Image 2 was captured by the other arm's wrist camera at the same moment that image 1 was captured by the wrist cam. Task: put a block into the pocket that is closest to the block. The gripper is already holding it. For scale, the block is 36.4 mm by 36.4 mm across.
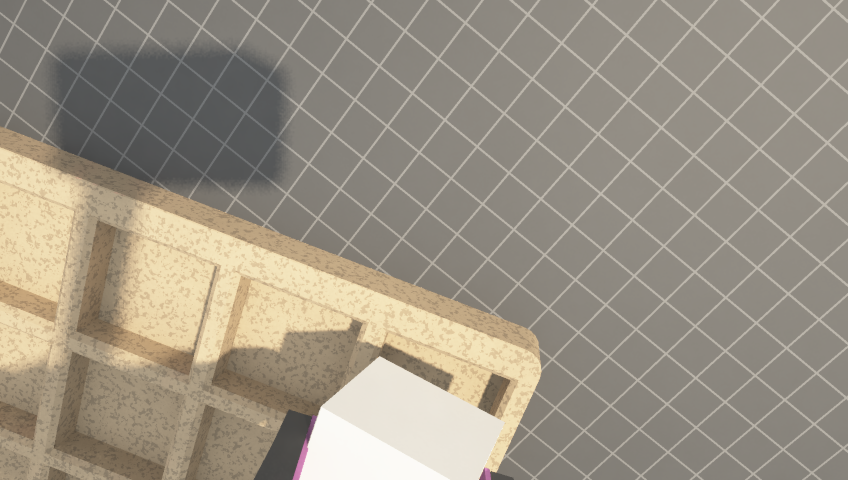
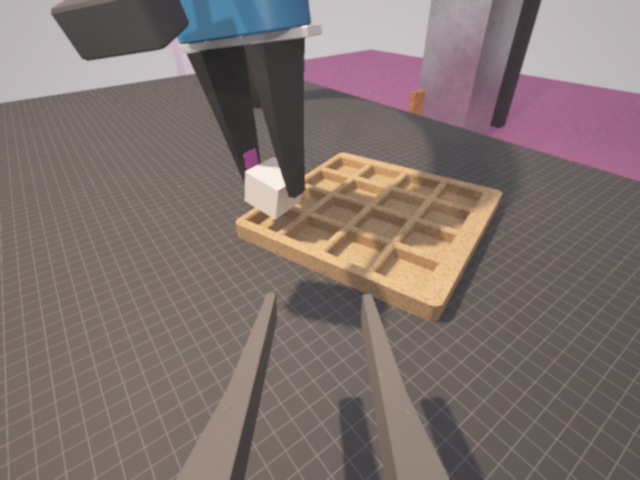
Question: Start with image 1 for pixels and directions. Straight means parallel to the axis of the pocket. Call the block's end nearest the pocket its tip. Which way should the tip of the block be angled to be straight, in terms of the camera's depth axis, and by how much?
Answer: Toward the camera, 2°
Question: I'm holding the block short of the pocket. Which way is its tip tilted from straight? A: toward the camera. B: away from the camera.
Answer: B
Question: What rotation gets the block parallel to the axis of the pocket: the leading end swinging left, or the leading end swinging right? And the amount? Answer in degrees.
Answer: 13 degrees left
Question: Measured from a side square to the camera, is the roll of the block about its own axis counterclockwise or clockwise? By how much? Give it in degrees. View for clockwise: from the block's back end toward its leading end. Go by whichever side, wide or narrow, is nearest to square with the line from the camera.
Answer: 11 degrees counterclockwise
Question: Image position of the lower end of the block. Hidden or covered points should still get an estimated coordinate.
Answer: [417, 444]
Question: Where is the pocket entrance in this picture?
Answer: [425, 413]
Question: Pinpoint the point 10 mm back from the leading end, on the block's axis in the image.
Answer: [403, 463]
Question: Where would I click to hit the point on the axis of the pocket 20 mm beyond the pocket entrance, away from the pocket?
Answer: [415, 454]
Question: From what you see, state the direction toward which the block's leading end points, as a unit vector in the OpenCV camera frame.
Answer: [0.33, -0.17, 0.93]
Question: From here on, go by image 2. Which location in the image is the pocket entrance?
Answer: [274, 215]
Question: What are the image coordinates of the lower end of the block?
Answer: [272, 201]
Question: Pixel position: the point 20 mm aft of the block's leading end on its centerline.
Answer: [274, 183]
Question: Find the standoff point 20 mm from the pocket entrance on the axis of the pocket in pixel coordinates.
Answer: [272, 197]
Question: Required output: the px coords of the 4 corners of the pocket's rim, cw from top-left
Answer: [246, 218], [272, 201], [301, 212], [276, 231]
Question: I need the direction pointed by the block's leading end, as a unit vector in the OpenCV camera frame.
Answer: [-0.16, 0.72, 0.68]
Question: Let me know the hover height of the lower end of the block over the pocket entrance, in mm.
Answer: 16
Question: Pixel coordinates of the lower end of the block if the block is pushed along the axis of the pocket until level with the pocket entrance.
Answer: [274, 215]
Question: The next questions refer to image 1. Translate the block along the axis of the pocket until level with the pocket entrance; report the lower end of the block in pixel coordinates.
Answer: [425, 413]
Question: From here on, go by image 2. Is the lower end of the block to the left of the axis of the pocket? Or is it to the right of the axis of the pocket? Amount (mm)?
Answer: 0 mm
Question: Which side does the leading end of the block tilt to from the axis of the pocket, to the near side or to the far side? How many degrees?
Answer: 9 degrees to the far side
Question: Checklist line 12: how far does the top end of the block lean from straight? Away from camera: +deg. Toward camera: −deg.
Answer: -9°
